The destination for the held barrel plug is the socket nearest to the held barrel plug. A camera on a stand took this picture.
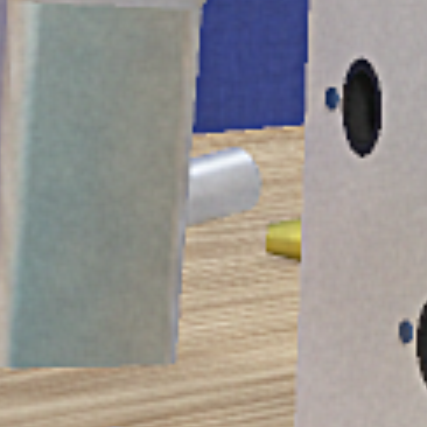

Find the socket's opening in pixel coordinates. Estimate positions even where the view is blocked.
(362, 107)

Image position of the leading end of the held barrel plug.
(247, 176)

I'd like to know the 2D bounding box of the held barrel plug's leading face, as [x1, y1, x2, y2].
[233, 154, 261, 198]

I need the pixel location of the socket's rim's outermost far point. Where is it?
(347, 108)

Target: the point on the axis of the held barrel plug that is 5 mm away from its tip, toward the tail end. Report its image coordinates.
(201, 189)

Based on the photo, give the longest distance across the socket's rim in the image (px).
74 px

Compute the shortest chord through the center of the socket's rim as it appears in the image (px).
30 px

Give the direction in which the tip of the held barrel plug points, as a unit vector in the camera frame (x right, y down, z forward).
[0.74, -0.34, 0.58]

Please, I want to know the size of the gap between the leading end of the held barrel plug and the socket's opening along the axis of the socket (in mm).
10 mm

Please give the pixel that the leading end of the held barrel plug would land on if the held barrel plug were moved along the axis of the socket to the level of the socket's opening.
(352, 174)

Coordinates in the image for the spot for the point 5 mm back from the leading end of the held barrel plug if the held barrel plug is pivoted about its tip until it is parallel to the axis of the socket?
(193, 177)

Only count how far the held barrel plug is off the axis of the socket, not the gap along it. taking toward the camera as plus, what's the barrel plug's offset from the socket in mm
-2 mm

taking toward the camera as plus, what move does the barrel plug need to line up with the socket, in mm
+2 mm

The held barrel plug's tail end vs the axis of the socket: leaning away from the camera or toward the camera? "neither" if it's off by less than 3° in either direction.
Toward
